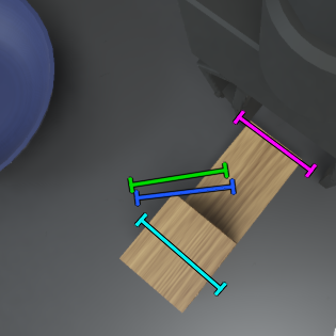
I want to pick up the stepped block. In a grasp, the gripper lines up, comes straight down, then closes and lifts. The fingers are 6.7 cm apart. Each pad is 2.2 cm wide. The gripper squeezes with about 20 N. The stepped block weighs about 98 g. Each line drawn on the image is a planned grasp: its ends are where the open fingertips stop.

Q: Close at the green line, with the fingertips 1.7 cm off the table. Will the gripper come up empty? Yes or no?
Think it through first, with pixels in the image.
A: Open fingertips: (131, 185) and (225, 170)
Way in: clear.
Between the pads: nothing. They close 0.5 cm to the side of it.
Answer: Yes
